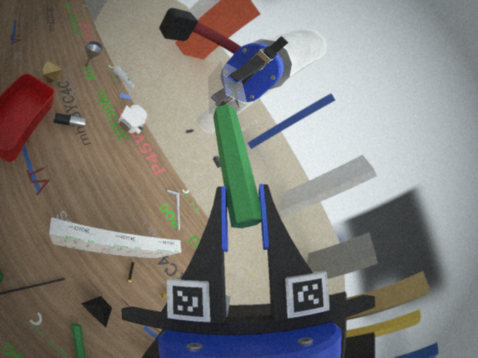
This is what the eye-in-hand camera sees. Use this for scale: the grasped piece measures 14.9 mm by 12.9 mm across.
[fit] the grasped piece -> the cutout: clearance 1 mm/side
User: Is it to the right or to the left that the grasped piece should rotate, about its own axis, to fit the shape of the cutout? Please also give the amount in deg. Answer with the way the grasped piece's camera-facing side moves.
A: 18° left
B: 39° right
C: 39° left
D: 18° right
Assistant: D
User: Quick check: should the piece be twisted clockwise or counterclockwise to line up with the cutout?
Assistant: clockwise
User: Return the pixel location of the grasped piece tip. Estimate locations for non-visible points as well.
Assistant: (224, 112)
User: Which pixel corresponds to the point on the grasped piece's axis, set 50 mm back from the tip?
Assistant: (238, 182)
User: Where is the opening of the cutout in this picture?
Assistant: (227, 108)
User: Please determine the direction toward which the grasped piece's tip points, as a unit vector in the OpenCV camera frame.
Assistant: [-0.18, -0.86, 0.47]
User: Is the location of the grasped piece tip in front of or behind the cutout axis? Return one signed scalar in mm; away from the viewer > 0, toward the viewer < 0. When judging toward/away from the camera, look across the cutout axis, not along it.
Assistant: -11.0
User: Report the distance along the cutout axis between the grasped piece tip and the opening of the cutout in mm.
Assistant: 14.4 mm
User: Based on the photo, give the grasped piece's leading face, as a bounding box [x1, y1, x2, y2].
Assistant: [213, 104, 235, 120]
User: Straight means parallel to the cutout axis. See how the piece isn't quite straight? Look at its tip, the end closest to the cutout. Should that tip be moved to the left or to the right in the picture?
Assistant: Right
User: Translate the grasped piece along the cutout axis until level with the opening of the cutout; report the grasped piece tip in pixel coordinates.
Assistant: (222, 98)
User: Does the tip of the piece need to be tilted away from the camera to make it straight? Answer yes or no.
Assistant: no
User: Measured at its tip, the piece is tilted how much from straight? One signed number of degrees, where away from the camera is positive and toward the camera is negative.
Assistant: +5°
